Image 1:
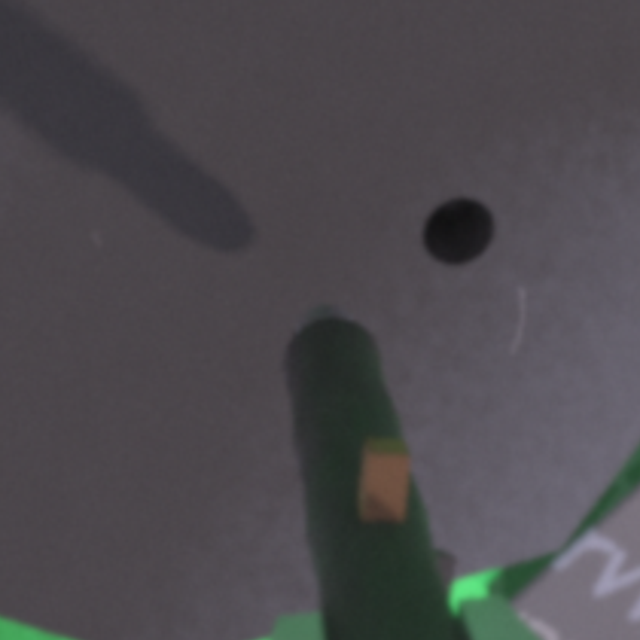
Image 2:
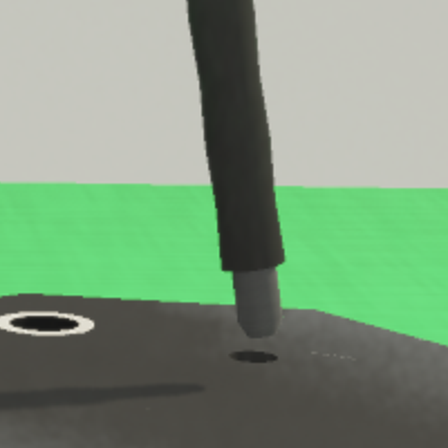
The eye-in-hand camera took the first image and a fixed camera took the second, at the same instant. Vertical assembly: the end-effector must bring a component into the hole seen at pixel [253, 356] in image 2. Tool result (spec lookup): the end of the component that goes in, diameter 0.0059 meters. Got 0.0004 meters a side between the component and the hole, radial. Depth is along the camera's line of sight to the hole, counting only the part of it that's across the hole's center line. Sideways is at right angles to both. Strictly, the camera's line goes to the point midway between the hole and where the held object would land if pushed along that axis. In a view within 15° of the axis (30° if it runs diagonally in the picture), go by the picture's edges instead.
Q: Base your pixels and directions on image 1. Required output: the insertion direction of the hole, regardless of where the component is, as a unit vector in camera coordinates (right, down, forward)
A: [-0.06, -0.63, 0.78]

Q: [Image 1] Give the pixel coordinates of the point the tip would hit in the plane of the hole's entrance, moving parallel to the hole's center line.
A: [316, 295]

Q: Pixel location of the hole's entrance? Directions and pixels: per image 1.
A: [458, 231]

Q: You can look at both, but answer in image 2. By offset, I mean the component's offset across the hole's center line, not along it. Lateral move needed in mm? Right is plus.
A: -1.0 mm

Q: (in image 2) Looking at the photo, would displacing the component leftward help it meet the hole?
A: Yes

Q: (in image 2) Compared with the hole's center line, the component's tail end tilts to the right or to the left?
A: left

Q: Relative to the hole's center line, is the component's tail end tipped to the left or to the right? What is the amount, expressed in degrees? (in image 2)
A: 10° left

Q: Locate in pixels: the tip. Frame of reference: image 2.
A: [262, 334]

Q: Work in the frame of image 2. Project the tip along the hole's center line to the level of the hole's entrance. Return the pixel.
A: [259, 382]

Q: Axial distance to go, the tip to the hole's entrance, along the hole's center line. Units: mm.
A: 6.5 mm

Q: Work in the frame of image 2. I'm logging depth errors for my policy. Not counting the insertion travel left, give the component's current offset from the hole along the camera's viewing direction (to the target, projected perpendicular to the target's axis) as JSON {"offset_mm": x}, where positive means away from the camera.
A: {"offset_mm": -14.1}

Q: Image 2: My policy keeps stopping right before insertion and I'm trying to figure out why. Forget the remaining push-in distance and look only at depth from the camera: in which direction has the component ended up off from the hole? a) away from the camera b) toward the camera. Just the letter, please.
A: b

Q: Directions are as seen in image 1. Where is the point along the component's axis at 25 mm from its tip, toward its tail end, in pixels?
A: [347, 436]

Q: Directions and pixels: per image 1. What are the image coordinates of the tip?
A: [324, 329]

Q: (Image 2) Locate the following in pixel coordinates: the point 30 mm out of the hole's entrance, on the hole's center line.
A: [266, 138]
